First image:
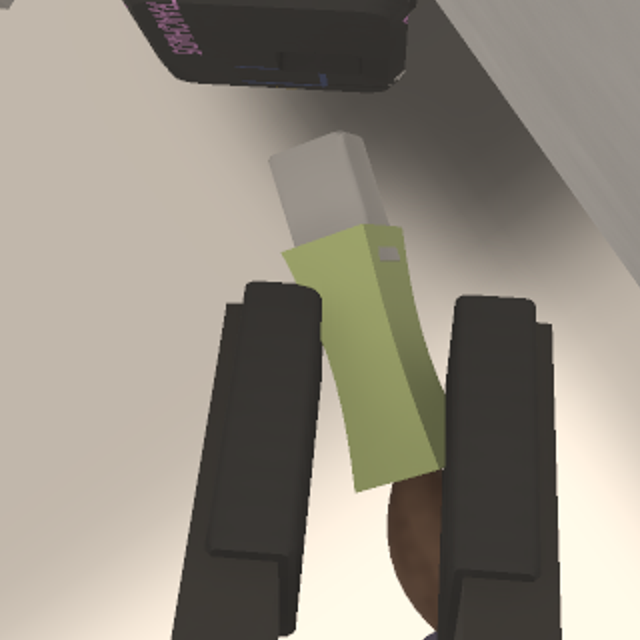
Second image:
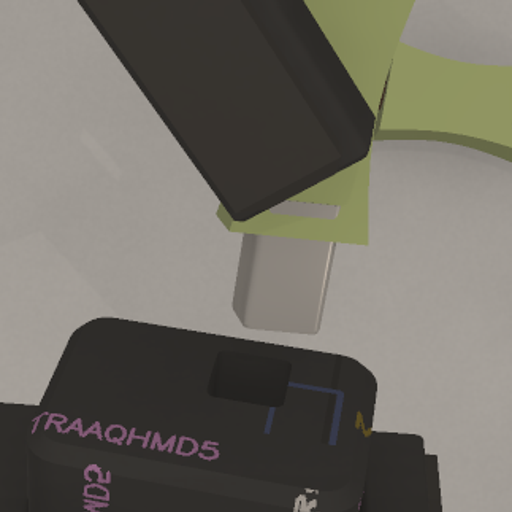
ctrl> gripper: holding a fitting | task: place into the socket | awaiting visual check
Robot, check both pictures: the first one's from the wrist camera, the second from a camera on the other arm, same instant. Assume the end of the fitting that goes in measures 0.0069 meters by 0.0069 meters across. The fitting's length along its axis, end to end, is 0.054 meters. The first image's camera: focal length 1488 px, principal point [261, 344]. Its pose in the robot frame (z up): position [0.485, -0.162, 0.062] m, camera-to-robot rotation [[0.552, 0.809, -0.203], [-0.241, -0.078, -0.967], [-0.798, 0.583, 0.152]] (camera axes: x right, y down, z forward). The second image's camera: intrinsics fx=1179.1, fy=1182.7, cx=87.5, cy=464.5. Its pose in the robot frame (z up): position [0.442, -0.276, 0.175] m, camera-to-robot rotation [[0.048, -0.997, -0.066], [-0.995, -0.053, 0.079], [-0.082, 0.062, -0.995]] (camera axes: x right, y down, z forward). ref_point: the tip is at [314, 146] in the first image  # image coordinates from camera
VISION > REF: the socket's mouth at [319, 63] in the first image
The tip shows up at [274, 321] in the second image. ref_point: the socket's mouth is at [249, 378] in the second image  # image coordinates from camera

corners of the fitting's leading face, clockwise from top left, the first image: [264, 157], [339, 129], [363, 136], [291, 162]
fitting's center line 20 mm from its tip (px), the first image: [384, 371]
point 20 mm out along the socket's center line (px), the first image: [302, 299]
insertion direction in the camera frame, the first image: [0.07, -1.00, 0.04]
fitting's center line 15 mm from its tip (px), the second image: [304, 150]
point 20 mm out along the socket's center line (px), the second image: [274, 188]
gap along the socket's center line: 6.8 mm
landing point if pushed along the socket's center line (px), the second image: [265, 380]
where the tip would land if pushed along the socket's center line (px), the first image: [320, 67]
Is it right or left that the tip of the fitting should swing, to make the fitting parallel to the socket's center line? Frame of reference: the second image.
right
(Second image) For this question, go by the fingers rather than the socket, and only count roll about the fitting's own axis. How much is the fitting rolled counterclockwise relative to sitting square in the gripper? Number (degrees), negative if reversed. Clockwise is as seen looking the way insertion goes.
17
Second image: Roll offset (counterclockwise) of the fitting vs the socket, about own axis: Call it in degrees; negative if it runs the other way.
17
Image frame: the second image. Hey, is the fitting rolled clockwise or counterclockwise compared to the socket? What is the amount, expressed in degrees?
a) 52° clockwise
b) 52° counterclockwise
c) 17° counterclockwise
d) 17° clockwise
c
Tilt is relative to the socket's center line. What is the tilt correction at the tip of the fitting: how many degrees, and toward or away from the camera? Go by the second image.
21° away from the camera
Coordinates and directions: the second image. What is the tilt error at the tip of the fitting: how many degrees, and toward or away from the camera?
21° toward the camera
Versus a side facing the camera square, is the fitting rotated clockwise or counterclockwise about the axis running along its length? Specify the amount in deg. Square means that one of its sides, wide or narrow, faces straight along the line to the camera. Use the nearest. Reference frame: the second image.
14° counterclockwise
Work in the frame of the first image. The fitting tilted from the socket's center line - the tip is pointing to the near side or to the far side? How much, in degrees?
1° to the far side
